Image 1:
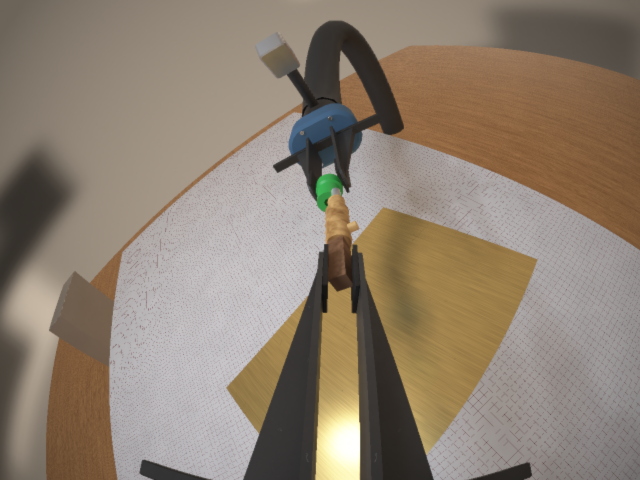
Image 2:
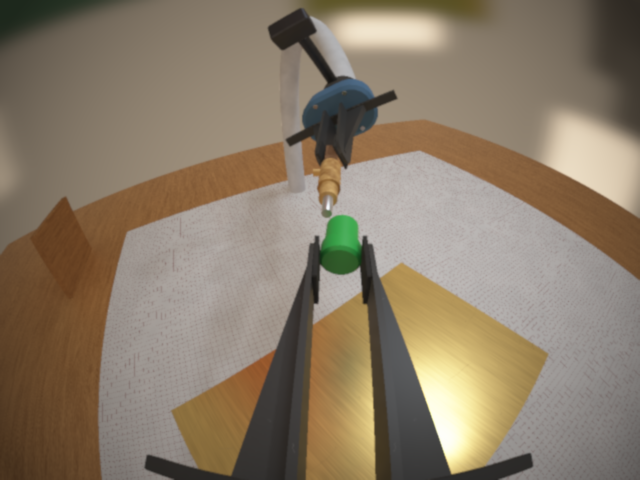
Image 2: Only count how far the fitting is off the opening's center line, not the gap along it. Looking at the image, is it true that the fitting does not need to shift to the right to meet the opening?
No

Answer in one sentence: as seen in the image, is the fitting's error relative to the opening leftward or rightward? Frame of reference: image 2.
Its error is leftward.

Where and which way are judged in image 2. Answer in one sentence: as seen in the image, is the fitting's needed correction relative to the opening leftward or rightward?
Its needed correction is rightward.

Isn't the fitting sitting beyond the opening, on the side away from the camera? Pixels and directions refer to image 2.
No

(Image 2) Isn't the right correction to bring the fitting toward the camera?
No

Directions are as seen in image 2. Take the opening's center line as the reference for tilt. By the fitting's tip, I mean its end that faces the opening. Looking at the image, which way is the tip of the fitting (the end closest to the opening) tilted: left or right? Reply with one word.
right

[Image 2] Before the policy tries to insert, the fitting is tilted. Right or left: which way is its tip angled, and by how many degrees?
Right, 2 degrees

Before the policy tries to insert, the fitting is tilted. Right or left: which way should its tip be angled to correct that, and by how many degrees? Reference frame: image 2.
Left, 2 degrees
